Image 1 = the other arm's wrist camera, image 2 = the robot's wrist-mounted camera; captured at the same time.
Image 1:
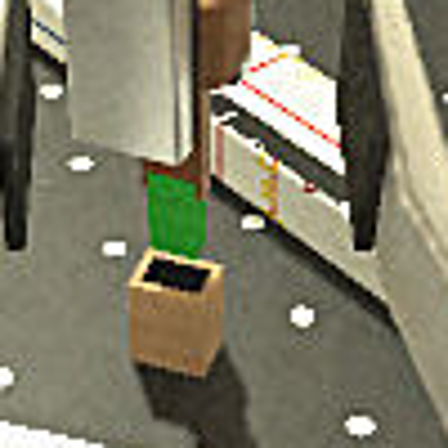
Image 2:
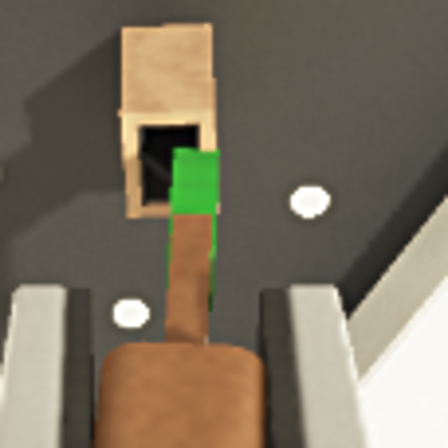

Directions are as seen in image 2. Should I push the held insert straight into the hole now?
Not yet. Tilt the held insert's back end 3 deg right, pivoting on its tip. Roll it 4 deg counterclockwise, as seen from its back end. Shift the held insert 2 mm left and 1 mm away from the camera. Then guide it straight in.
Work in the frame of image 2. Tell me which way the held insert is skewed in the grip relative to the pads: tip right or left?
right
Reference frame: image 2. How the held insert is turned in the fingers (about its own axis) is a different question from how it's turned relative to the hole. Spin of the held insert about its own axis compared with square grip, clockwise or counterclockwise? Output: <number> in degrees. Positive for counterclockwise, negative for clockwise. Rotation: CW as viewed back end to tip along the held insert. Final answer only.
0
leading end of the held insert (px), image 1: (178, 246)
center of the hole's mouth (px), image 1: (176, 275)
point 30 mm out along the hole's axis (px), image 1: (175, 110)
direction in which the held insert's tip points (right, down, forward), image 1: [0.04, 0.80, 0.60]
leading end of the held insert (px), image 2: (196, 180)
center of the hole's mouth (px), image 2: (170, 165)
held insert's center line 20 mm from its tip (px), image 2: (188, 314)
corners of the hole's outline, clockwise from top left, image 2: (140, 129), (195, 126), (199, 199), (145, 202)
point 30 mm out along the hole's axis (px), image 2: (171, 370)
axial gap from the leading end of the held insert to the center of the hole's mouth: 3 mm
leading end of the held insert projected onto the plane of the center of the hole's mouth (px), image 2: (195, 159)
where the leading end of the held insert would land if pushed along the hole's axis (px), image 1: (178, 264)
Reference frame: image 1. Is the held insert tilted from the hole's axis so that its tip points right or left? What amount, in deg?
1 deg right
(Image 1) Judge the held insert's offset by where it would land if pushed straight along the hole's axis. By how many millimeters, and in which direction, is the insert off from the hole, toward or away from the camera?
2 mm away from the camera
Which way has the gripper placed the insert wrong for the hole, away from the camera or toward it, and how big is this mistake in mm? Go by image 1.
Away from the camera, 2 mm.
